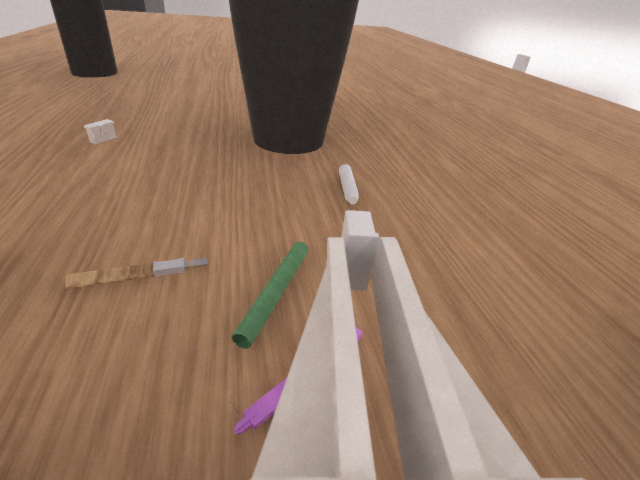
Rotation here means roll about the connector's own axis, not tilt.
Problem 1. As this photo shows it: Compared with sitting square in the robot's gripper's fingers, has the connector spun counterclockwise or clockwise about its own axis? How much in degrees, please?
clockwise, 4.3°

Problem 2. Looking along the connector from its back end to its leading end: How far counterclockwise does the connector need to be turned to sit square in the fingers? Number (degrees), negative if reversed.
4.3
